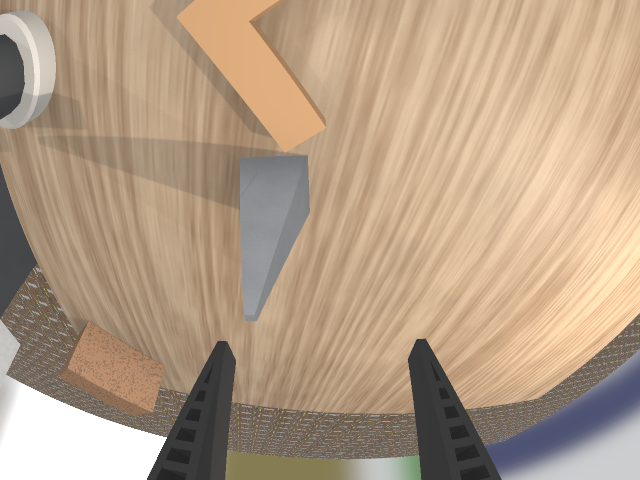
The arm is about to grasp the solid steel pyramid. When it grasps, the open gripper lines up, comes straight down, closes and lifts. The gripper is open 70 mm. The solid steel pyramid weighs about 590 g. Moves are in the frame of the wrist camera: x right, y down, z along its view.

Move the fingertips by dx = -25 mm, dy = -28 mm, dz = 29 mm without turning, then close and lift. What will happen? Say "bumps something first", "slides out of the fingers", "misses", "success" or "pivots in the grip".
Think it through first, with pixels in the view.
Open fingertips: (196, 272) and (342, 272)
Their height above the table: 82 mm
Way in: clear.
The fingers overlap it by 25 mm from their tips.
Width at the pads: 13 mm
Once gripped, the pads press on it about 10° from head-on.
Weight: about 590 g
Center of mass: (270, 210), 0 mm horizontally from the middle of where it's gripped
The pads can hold that.
Answer: success
